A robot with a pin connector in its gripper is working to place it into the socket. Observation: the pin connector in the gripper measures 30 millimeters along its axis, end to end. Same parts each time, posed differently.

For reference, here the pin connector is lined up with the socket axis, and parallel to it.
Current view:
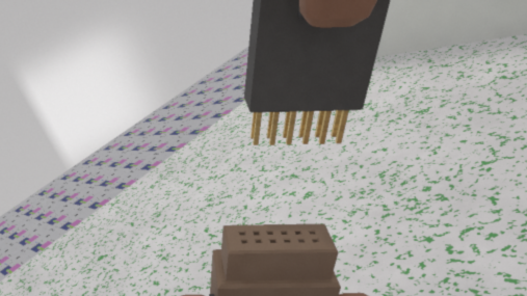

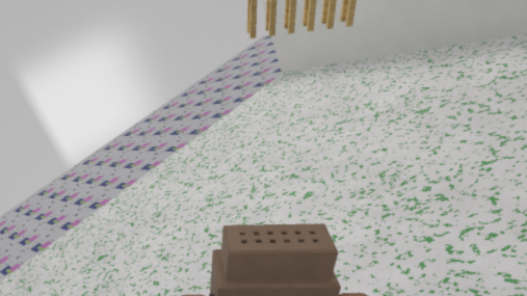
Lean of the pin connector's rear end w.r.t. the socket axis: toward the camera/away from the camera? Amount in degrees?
Toward, 3.9 degrees
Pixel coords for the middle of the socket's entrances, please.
(278, 236)

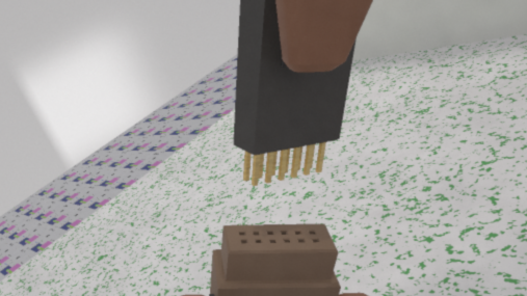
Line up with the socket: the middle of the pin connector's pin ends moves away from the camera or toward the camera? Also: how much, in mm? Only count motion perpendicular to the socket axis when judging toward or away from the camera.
Toward, 1 mm
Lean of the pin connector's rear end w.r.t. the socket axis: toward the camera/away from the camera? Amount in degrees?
Away, 6.8 degrees
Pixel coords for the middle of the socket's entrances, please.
(278, 236)

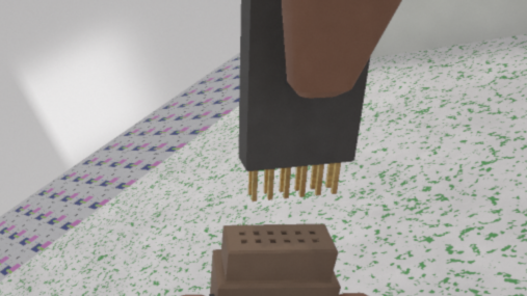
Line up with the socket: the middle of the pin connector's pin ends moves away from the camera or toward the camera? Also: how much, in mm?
Away, 3 mm
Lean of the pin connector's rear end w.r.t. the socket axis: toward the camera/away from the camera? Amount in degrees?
Away, 4.9 degrees
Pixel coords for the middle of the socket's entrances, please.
(278, 236)

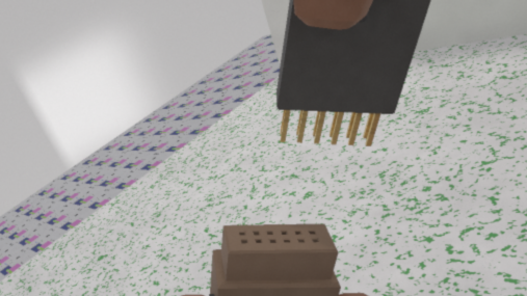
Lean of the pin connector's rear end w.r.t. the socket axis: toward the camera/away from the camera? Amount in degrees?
Toward, 2.8 degrees
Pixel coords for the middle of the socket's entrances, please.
(278, 236)

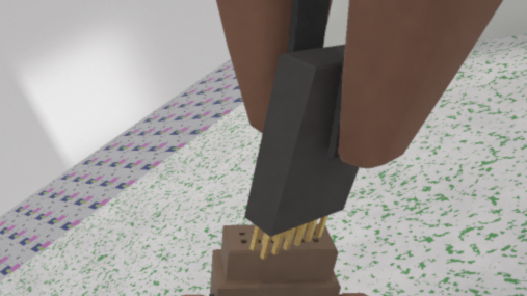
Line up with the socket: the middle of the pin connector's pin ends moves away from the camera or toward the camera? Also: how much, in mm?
Away, 5 mm
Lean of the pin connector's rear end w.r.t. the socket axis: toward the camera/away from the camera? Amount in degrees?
0.0 degrees
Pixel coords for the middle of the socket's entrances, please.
(278, 236)
